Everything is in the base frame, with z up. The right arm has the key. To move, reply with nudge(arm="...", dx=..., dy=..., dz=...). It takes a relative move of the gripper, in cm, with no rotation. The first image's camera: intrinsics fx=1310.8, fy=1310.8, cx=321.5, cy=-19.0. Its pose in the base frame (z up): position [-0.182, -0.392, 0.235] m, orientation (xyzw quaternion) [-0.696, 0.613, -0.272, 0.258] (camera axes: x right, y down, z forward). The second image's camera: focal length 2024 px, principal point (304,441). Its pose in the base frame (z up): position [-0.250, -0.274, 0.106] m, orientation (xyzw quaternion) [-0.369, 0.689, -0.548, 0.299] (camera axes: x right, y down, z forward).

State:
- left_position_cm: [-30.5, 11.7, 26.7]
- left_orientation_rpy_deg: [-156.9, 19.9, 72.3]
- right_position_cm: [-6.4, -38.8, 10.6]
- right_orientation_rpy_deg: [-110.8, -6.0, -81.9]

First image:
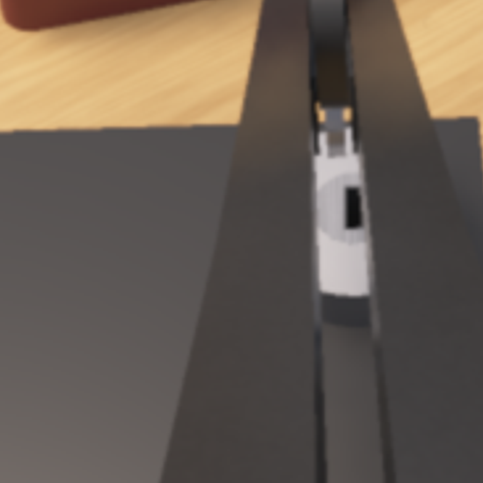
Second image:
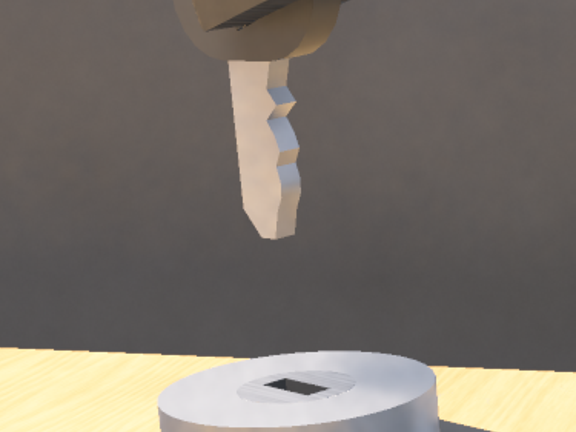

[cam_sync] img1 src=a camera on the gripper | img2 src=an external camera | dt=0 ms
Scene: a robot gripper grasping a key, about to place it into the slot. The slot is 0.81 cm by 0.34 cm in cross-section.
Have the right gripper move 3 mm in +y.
nudge(arm="right", dx=0.0, dy=0.3, dz=0.0)
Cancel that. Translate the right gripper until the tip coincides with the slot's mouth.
nudge(arm="right", dx=0.3, dy=-0.4, dz=-1.8)
